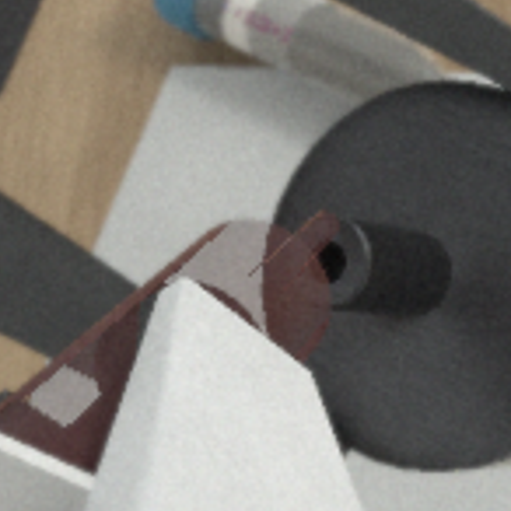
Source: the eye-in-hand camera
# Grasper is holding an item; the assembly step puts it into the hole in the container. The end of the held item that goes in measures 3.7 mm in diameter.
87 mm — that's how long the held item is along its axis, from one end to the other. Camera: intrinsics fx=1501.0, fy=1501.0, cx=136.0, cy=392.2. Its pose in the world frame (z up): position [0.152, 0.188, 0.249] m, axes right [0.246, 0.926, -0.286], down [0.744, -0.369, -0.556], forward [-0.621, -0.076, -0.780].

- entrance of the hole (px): [327, 262]
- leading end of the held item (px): [326, 224]
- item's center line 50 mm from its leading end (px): [131, 418]
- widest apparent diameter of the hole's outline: 44 px
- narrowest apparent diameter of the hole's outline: 38 px
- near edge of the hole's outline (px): [345, 265]
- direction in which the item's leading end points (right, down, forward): [0.41, -0.40, 0.82]
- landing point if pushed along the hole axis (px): [337, 226]
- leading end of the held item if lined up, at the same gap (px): [315, 260]
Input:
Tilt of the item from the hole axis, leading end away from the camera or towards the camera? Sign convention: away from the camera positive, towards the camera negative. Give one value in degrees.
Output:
15
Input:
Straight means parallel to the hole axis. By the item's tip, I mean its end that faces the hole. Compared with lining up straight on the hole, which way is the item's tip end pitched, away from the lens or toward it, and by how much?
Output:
Away from the lens, 15°
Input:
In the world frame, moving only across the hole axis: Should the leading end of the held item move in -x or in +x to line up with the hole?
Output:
+x
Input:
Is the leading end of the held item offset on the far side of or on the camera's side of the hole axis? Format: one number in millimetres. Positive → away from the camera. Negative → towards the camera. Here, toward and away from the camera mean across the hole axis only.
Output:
-0.6
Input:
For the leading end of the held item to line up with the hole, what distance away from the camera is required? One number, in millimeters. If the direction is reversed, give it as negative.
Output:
0.6
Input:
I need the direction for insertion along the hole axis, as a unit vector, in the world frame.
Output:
[-0.34, 0.50, -0.80]
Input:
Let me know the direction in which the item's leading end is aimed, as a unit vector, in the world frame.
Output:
[-0.70, 0.47, -0.53]
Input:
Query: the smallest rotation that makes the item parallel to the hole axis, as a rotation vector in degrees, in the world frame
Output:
[-6, -22, -11]
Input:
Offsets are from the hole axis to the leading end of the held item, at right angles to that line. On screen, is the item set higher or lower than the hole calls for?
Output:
higher
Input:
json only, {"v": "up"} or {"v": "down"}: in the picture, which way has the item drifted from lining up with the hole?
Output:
{"v": "up"}
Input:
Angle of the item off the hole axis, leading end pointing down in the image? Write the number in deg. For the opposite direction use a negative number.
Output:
-21
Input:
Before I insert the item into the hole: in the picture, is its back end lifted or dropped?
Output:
Dropped
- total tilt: 26 deg
